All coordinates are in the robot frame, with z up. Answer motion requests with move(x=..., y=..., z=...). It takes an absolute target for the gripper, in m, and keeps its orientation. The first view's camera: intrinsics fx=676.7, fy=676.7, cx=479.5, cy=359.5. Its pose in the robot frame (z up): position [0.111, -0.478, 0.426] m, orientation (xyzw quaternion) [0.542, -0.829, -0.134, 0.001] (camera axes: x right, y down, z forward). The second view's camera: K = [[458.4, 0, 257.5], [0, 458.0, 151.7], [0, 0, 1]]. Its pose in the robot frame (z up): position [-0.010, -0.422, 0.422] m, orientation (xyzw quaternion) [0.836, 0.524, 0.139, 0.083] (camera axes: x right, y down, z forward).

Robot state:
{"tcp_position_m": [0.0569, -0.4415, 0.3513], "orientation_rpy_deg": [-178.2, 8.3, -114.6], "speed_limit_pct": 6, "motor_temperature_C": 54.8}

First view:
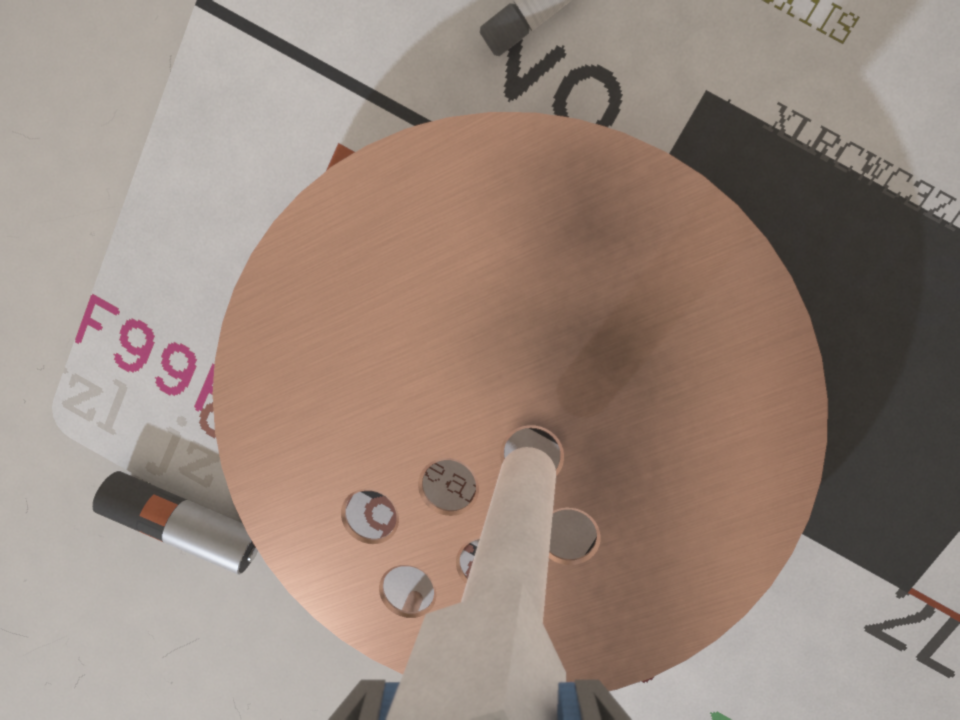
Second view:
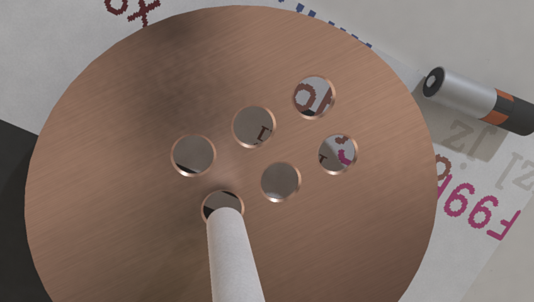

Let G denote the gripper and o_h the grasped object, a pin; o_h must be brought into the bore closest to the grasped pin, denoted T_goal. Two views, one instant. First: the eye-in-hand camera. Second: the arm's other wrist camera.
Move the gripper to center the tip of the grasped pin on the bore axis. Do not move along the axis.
move(x=0.0567, y=-0.4414, z=0.3513)

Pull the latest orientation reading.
[-178.2, 8.3, -114.6]
